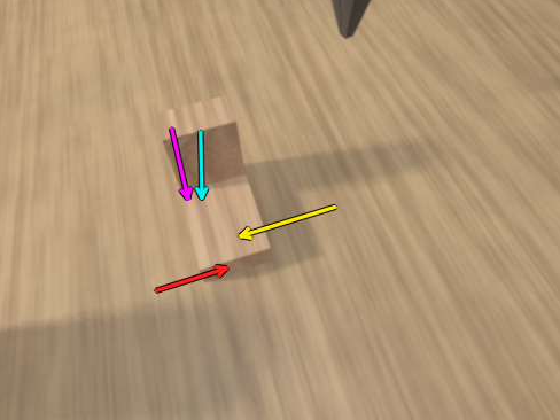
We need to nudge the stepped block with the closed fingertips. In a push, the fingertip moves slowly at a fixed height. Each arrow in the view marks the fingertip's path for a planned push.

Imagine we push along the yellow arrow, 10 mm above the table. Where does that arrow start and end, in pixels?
From [334, 207] to [240, 236]

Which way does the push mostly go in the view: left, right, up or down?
left

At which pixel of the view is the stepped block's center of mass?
[213, 181]

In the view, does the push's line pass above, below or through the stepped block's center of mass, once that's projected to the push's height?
Below it

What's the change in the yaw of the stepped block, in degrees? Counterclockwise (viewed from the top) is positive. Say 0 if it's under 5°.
-21
